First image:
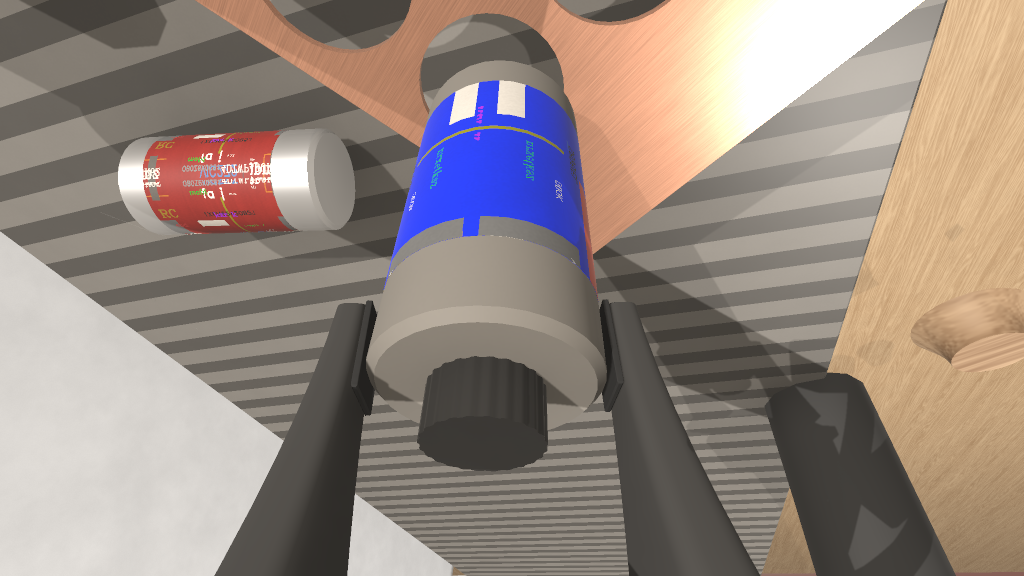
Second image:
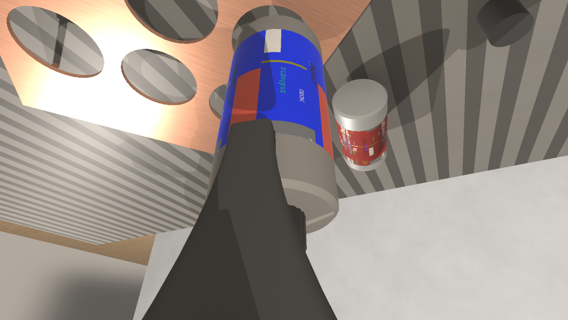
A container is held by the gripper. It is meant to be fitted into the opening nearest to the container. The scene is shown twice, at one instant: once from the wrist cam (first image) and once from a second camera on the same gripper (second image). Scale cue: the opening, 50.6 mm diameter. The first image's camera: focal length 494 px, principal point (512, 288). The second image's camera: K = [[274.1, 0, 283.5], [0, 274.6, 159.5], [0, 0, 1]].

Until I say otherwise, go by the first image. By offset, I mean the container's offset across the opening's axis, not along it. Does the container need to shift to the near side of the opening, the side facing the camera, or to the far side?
near

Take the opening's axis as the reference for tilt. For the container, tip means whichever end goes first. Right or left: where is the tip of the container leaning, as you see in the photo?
left

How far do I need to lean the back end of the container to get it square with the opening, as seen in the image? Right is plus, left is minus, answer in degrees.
-2°

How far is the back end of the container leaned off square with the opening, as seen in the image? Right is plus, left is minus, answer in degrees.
2°

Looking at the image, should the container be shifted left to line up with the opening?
Yes
